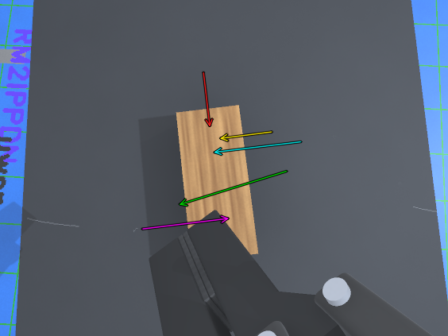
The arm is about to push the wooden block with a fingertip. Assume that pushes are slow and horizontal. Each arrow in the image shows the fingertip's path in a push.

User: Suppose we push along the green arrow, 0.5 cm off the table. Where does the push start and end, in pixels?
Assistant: From (286, 171) to (180, 204)

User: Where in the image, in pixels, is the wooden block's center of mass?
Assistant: (216, 181)

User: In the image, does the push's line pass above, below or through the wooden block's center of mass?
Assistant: Below it

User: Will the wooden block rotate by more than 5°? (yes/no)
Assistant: yes
